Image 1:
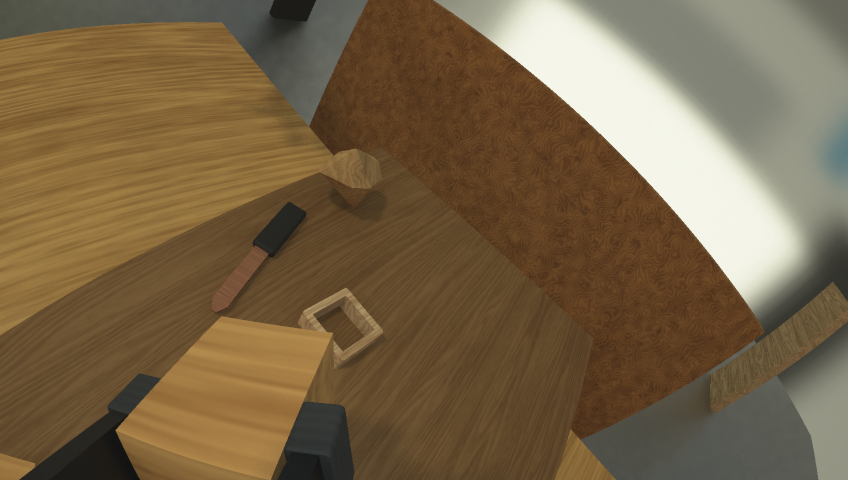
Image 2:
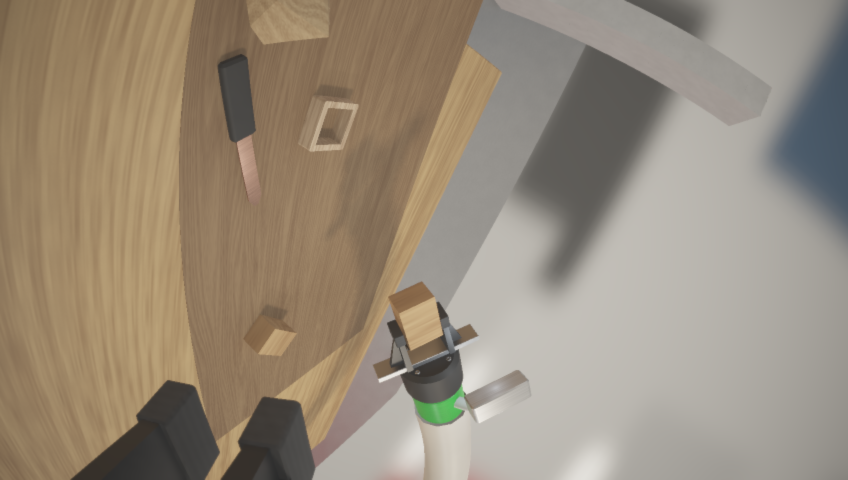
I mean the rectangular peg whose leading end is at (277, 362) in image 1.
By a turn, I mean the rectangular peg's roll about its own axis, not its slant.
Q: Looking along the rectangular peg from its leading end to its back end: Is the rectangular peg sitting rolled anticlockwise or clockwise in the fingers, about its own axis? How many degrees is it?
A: 4.4 degrees anticlockwise
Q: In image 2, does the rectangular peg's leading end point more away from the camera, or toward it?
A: Toward
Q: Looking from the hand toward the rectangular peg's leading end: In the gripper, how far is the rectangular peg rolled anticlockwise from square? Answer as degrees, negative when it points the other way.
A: -4.4
